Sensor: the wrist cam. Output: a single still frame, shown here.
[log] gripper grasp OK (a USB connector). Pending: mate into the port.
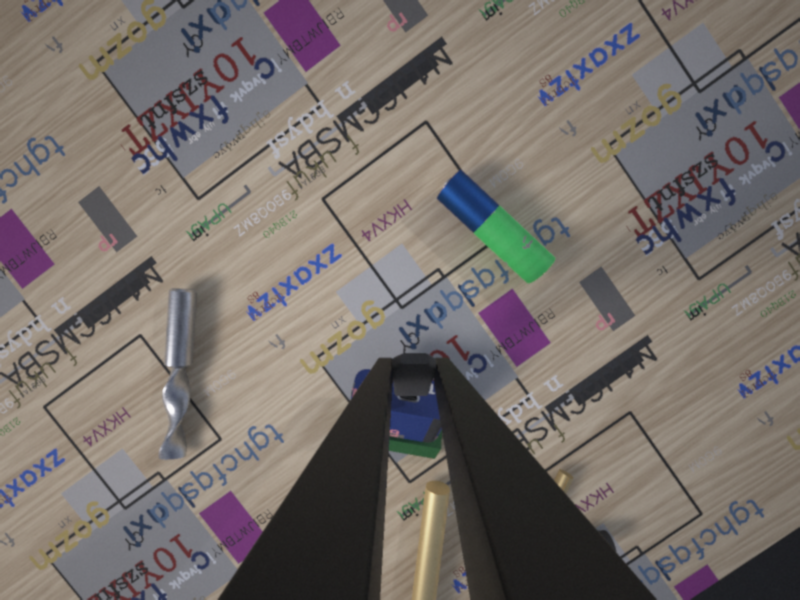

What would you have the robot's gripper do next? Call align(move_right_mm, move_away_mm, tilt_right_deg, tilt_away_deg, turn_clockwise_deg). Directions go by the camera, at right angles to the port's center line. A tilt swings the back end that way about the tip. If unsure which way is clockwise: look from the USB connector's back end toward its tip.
align(-0.6, 0.0, 3, 15, 8)
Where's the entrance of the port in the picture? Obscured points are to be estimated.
[408, 396]
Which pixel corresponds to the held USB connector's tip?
[410, 393]
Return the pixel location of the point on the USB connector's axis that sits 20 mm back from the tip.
[412, 381]
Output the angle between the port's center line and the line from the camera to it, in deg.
27
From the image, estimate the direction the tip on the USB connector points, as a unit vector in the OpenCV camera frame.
[0.00, 0.46, 0.89]
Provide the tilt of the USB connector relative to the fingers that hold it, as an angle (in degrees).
42
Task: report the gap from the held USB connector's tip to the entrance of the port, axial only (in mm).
3.7
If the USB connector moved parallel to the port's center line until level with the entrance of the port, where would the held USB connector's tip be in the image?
[409, 397]
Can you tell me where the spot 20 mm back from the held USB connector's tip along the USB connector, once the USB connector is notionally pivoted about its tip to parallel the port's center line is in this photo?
[417, 370]
